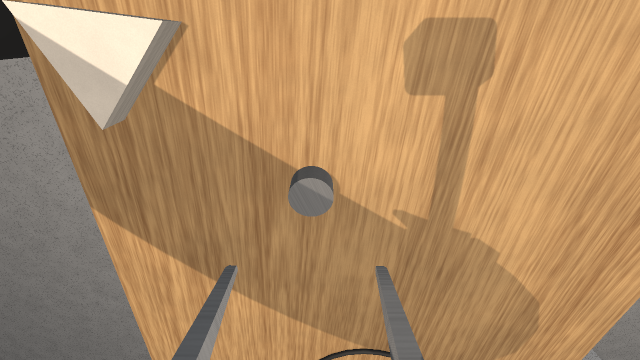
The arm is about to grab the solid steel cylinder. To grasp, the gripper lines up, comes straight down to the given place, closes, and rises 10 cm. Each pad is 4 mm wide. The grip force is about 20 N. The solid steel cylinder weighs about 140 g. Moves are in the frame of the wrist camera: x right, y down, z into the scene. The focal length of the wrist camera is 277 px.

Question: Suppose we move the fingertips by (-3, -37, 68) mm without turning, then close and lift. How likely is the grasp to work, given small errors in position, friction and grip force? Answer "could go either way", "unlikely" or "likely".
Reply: likely

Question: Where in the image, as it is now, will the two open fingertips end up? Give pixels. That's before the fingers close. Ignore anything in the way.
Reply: (259, 193) and (354, 193)
